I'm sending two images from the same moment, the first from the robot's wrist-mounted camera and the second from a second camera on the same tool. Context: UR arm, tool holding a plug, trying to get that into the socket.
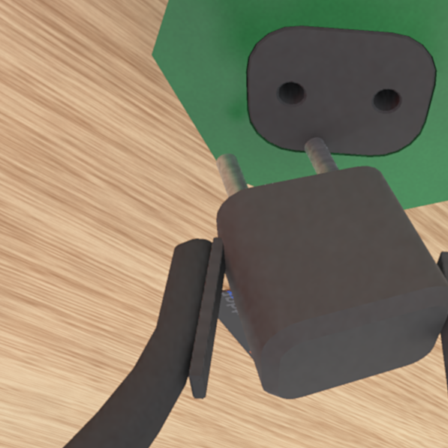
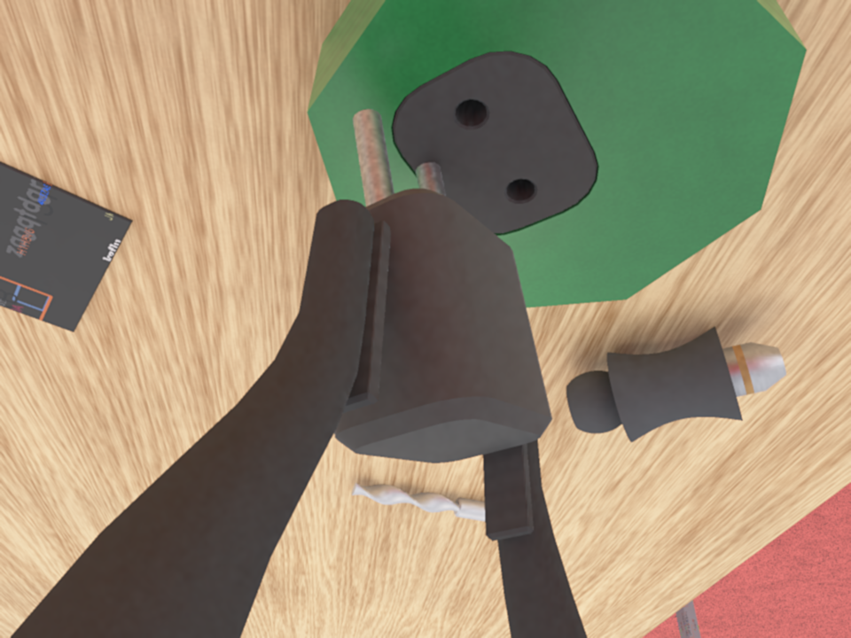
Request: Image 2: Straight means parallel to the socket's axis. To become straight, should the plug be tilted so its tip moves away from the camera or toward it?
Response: It should be tilted so its tip moves away from the camera.
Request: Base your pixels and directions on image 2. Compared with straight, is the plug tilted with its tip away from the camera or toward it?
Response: It's tilted with its tip toward the camera.
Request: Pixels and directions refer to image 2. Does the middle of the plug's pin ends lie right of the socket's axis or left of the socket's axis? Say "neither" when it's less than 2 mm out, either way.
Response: Left
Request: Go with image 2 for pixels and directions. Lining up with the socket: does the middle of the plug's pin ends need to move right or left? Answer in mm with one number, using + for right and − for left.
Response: +17
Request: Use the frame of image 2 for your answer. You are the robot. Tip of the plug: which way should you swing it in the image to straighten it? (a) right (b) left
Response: a
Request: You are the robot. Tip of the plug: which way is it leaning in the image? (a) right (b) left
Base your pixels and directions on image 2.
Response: b
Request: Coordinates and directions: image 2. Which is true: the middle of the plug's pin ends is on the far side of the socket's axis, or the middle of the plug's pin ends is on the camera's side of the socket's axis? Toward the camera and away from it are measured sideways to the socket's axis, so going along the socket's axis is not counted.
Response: Camera's side
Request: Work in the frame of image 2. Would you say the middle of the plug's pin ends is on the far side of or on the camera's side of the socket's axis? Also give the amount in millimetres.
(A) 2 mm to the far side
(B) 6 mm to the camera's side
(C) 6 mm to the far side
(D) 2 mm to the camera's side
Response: B
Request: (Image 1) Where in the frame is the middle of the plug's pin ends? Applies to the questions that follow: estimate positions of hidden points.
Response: [270, 152]
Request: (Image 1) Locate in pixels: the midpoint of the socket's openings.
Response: [339, 97]
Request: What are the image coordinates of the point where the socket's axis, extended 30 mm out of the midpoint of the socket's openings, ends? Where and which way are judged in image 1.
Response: [339, 206]
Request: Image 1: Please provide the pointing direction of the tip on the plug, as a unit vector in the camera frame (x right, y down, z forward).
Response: [-0.34, -0.74, 0.58]
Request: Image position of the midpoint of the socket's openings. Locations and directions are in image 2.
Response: [497, 154]
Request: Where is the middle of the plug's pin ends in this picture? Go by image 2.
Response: [399, 143]
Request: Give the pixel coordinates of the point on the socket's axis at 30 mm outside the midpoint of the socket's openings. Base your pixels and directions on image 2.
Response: [506, 282]
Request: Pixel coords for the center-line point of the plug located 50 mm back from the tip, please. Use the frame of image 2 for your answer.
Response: [453, 442]
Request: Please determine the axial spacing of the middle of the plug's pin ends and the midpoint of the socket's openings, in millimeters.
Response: 4 mm
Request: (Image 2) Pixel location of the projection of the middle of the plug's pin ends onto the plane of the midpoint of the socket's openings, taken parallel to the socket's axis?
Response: [400, 128]
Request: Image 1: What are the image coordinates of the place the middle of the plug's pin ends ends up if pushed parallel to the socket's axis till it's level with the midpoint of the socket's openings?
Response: [272, 139]
